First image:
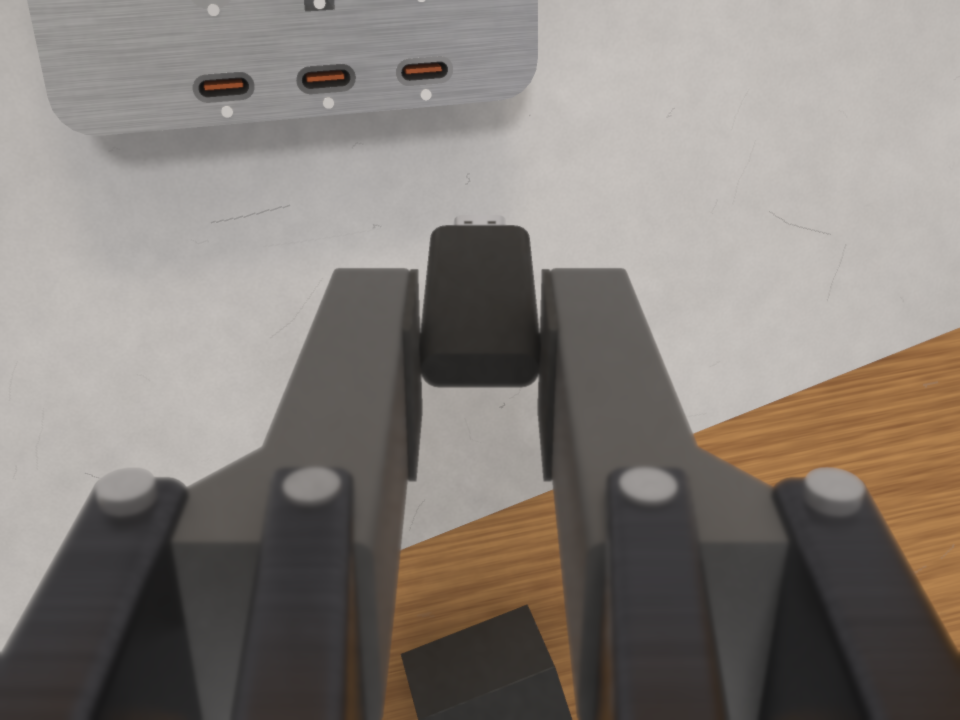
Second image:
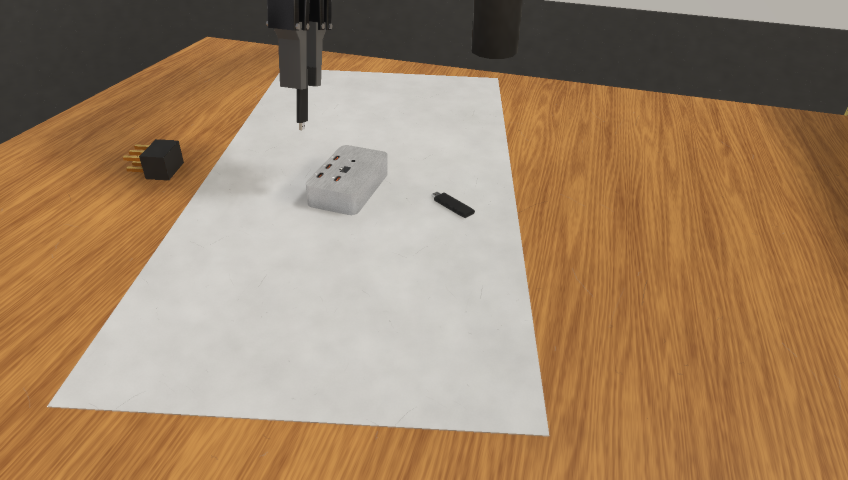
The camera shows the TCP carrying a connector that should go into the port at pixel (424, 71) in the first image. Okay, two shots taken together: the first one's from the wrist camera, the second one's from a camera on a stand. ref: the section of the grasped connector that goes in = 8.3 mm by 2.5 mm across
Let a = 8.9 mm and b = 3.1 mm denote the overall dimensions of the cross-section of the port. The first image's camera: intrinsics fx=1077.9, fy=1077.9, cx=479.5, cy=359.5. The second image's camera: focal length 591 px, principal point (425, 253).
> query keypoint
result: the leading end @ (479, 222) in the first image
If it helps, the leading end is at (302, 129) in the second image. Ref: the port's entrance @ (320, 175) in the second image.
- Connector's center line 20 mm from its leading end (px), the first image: (479, 275)
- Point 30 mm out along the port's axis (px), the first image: (461, 110)
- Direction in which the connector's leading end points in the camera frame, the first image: [0.00, -0.49, 0.87]
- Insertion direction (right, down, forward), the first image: [-0.25, -0.45, 0.86]
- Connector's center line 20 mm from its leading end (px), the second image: (302, 107)
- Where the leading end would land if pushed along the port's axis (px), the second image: (306, 172)
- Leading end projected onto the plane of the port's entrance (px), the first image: (424, 146)

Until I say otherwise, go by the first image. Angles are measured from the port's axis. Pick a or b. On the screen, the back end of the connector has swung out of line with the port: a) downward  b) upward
a

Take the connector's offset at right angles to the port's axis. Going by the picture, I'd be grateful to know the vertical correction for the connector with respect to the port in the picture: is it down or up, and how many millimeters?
Up, 14.3 mm

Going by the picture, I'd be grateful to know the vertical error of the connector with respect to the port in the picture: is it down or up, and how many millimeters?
Down, 14.3 mm

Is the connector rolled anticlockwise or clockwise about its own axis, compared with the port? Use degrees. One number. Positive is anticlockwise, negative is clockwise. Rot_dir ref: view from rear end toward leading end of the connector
-1

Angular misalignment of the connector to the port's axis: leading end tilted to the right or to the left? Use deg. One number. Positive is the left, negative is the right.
-14
